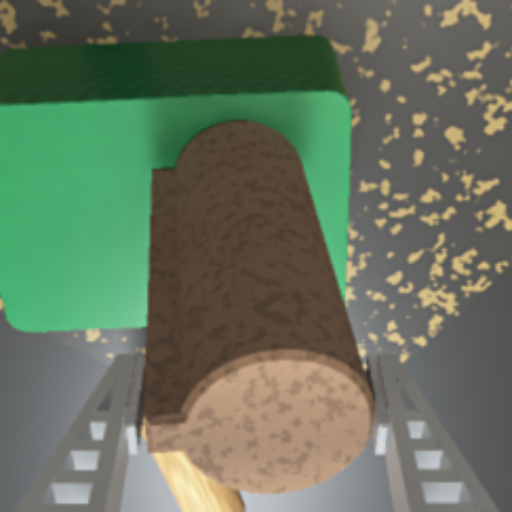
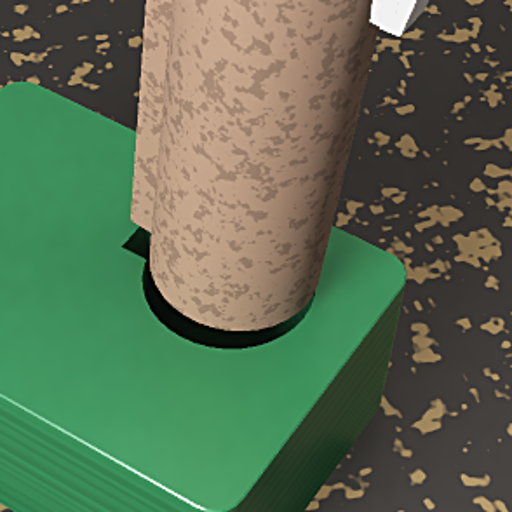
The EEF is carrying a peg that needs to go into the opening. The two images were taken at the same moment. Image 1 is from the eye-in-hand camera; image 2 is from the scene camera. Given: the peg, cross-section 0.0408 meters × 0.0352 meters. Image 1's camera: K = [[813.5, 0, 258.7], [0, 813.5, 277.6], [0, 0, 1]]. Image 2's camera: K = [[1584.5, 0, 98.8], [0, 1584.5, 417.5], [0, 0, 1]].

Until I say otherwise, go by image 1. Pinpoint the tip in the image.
x=239, y=179
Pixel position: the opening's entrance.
x=239, y=180
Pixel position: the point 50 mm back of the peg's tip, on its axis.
x=255, y=285
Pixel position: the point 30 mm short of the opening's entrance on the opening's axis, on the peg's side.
x=240, y=238
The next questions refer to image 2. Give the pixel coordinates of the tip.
x=234, y=264
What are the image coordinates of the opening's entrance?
x=228, y=279
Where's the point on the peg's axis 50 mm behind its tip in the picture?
x=262, y=92
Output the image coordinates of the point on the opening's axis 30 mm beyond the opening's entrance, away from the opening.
x=235, y=179
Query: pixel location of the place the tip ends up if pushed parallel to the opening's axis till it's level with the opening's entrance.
x=233, y=273
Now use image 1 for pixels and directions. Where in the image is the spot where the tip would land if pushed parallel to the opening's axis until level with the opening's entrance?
x=238, y=174
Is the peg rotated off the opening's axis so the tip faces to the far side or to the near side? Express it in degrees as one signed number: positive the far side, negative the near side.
0
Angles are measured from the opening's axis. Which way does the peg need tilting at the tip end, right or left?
Right
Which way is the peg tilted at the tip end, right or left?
Left
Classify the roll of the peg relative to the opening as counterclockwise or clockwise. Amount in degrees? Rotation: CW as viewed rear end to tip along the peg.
Clockwise, 2°
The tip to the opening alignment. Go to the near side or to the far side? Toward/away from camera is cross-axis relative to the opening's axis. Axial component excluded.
Far side
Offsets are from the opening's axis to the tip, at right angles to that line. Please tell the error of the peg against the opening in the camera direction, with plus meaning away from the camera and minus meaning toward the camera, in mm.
-1.9 mm
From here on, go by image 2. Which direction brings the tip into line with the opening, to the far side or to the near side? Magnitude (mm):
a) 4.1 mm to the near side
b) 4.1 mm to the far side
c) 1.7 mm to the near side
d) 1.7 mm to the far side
c
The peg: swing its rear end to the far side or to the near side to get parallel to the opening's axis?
Far side
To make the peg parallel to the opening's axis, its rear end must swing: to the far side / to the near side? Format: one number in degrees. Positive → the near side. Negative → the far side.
-2
